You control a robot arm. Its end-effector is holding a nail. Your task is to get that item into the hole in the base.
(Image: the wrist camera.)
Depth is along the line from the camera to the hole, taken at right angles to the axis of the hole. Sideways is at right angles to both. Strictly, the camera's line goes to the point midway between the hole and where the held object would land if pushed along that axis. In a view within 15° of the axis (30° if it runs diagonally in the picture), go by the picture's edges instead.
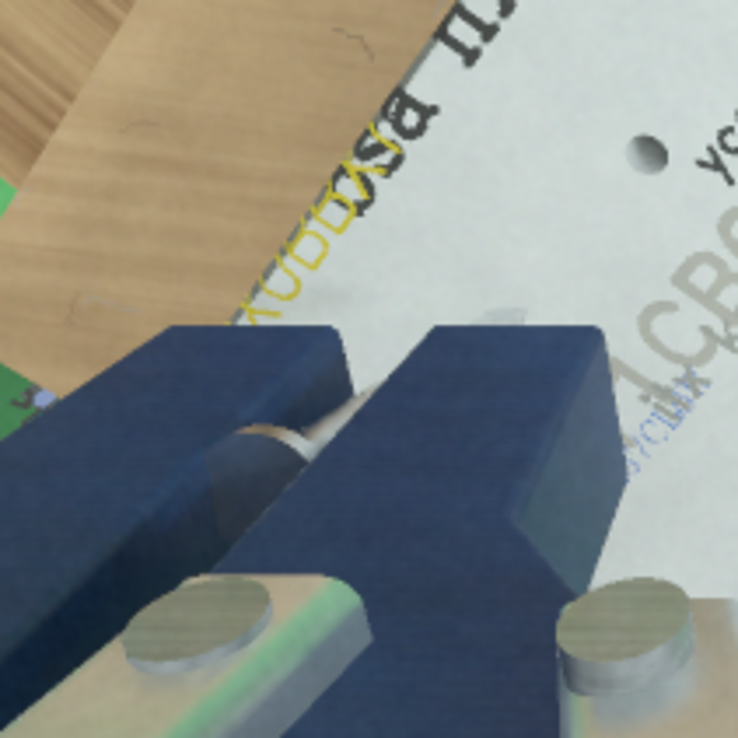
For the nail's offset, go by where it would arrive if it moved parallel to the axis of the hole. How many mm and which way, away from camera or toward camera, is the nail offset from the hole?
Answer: 7.9 mm away from the camera.

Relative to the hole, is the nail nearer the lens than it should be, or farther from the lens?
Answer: Farther

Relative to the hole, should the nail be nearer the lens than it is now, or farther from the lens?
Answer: Nearer

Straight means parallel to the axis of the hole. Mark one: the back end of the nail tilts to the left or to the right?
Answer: left

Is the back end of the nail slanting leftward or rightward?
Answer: It slants leftward.

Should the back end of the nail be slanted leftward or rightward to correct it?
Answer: It should be slanted rightward.

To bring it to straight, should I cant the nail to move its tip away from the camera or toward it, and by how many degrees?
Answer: Tip toward the camera, 8°
